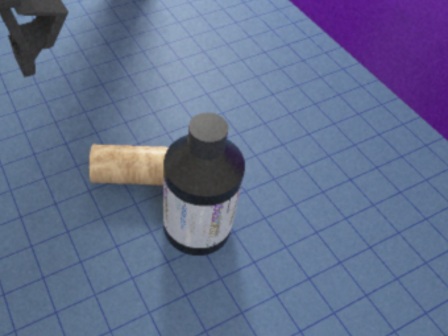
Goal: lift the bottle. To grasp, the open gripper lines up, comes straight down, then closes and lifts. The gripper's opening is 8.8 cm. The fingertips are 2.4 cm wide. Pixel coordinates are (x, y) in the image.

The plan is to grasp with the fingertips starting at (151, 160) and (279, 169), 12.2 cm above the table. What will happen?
A finger catches its edge, and pushes it aside.
